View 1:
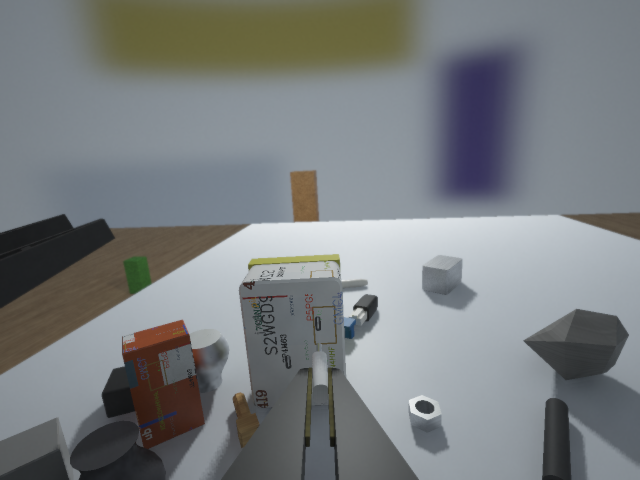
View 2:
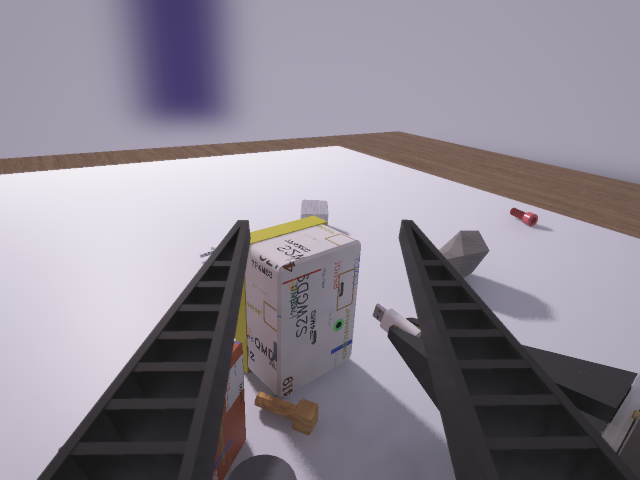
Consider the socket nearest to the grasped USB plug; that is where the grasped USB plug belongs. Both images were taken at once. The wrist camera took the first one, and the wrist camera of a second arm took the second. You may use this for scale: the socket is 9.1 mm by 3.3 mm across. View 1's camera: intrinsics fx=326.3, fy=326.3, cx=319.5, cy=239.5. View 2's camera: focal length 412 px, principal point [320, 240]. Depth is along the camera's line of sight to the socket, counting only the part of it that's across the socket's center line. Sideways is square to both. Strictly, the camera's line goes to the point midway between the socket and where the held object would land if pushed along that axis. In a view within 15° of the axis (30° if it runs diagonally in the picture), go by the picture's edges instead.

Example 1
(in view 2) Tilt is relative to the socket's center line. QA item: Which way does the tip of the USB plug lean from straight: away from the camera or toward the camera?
The tip leans 7° toward the camera.

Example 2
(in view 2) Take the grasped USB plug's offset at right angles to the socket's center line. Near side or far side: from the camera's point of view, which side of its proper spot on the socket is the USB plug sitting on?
Far side

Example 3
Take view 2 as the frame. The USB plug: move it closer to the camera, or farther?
Closer

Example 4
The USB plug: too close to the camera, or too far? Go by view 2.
Too far

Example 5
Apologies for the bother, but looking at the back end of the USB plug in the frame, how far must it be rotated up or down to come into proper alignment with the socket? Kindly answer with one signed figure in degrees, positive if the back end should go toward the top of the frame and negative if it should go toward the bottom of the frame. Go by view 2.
+7°

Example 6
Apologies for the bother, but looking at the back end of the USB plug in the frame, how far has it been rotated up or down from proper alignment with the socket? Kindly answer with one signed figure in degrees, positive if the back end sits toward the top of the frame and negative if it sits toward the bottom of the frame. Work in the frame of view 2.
-7°

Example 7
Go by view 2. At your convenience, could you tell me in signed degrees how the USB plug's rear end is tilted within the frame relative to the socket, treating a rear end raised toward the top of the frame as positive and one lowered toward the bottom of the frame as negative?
-7°
